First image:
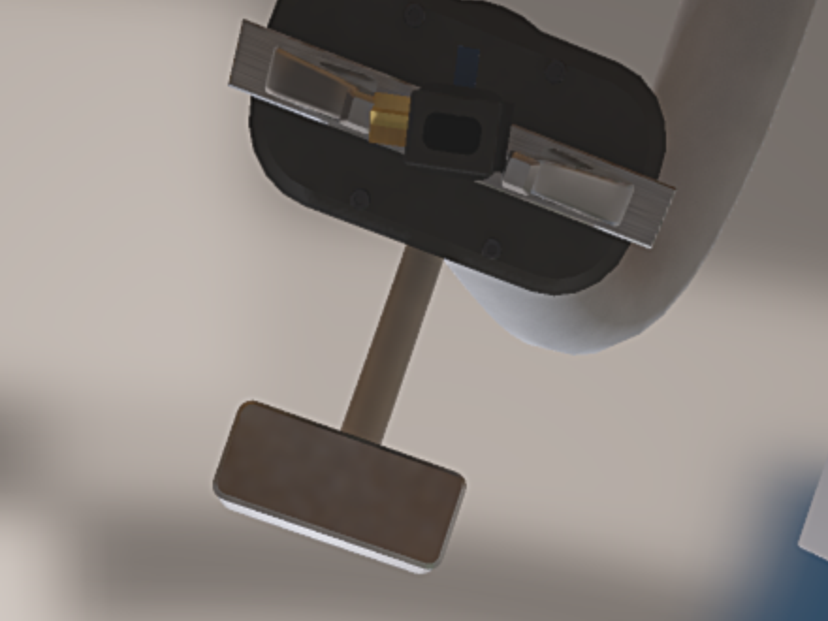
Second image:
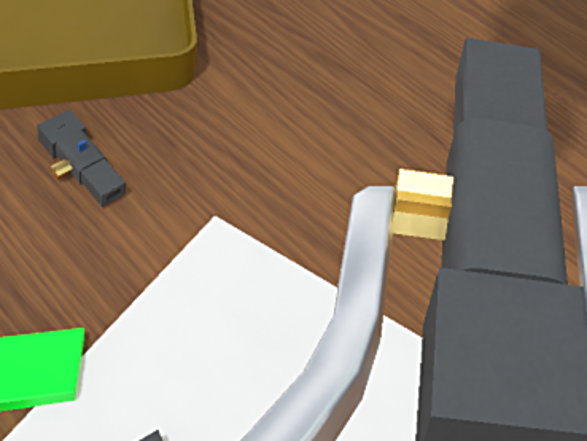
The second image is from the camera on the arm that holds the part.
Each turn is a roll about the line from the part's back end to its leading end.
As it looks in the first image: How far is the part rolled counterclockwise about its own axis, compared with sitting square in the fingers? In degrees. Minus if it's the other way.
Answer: +12

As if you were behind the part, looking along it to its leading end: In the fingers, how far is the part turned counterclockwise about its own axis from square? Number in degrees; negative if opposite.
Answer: -12

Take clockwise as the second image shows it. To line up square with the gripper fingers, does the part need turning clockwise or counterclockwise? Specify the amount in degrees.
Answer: 12° counterclockwise
